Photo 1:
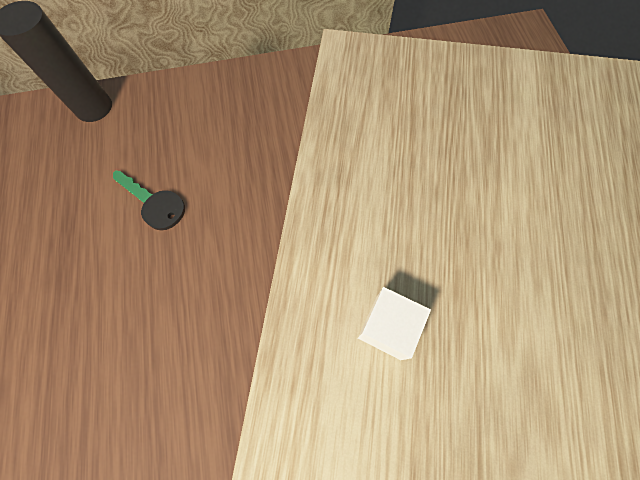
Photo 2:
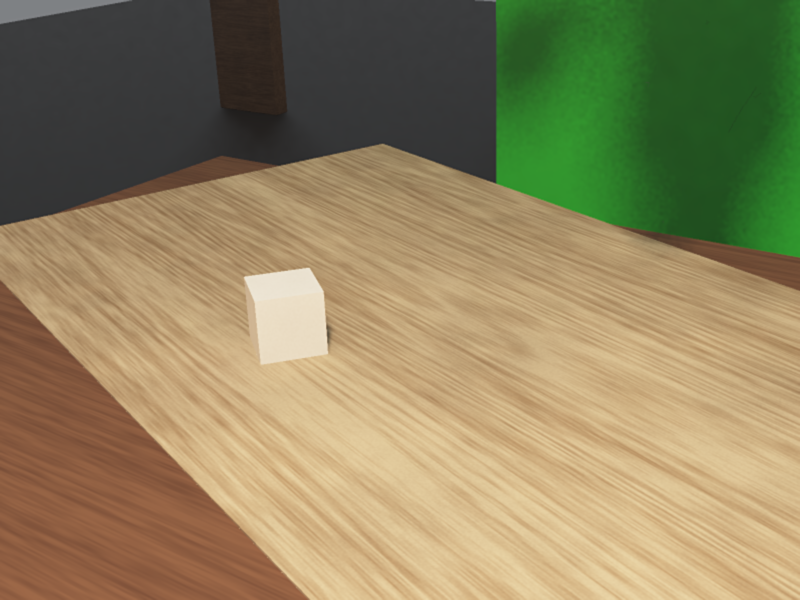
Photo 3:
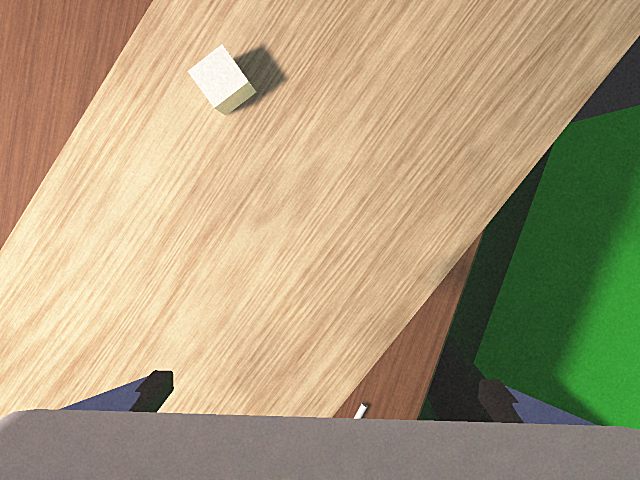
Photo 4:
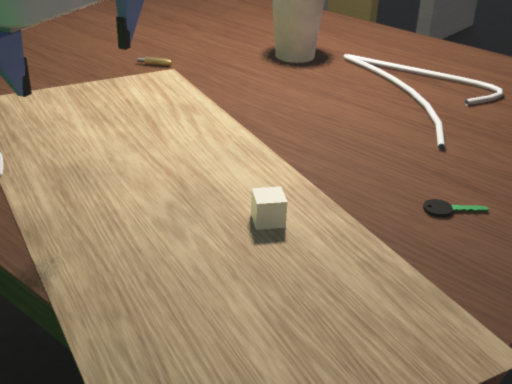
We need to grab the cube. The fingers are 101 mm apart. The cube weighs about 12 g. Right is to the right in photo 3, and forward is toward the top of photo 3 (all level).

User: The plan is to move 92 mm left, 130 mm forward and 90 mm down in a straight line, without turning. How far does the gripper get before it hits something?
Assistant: All the way
